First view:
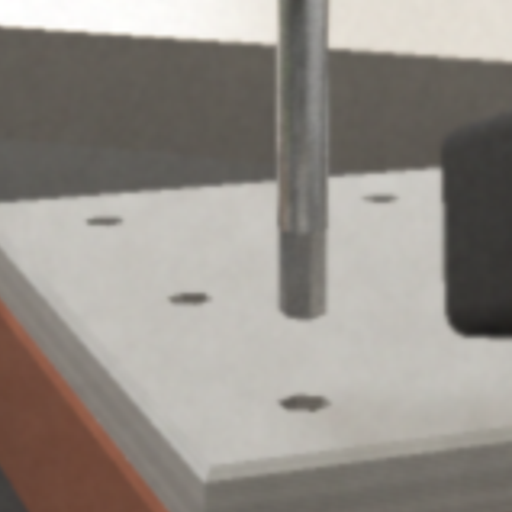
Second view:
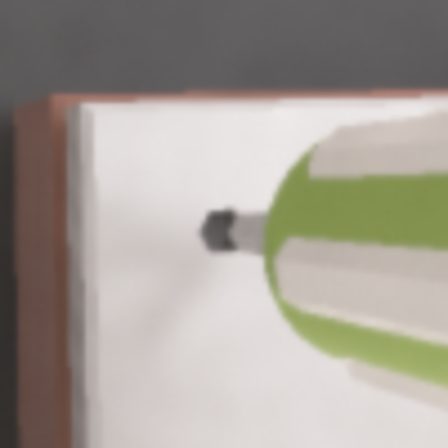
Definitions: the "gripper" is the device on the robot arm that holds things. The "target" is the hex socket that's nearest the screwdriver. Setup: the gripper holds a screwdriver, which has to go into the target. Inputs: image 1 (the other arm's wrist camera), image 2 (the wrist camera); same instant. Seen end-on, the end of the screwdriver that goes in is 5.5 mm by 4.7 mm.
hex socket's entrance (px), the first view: [305, 403]
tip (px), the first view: [302, 314]
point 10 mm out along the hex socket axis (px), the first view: [303, 317]
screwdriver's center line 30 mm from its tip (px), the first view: [302, 40]
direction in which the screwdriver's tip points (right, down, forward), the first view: [-0.03, 0.91, 0.41]
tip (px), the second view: [249, 231]
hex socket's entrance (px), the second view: [222, 231]
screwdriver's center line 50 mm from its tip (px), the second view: [419, 245]
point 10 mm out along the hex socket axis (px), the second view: [248, 232]
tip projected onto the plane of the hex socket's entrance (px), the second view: [222, 230]
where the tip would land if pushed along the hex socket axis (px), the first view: [303, 403]
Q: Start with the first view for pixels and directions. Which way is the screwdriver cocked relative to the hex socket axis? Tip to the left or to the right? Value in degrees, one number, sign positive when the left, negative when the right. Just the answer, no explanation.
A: 1
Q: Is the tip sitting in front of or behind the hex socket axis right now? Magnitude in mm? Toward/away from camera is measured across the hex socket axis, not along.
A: in front, 0.1 mm
